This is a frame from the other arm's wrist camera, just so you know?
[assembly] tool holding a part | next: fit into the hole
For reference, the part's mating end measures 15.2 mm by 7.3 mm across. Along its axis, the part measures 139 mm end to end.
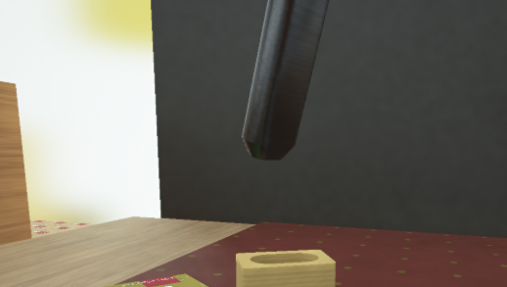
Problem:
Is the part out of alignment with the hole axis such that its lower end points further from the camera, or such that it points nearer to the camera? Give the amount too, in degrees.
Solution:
11.5° further
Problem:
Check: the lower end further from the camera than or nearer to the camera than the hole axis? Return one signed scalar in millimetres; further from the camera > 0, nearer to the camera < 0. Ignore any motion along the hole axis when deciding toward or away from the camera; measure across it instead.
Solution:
-3
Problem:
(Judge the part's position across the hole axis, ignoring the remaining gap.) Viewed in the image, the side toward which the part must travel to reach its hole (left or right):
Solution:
Right
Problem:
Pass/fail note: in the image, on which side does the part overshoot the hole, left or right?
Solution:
Left
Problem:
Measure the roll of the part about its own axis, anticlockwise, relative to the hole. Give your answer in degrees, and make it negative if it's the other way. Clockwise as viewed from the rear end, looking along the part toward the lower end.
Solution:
+36.6
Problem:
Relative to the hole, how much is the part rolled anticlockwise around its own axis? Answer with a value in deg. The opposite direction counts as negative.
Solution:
+36.6
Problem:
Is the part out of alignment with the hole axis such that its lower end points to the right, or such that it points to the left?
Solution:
left
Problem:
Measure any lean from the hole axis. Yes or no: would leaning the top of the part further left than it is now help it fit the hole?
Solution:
yes
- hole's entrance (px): (285, 258)
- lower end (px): (266, 157)
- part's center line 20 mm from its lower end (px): (283, 74)
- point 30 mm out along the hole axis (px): (286, 144)
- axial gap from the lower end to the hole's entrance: 27 mm
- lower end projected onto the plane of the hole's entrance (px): (266, 261)
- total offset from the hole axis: 6 mm
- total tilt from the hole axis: 16.4°
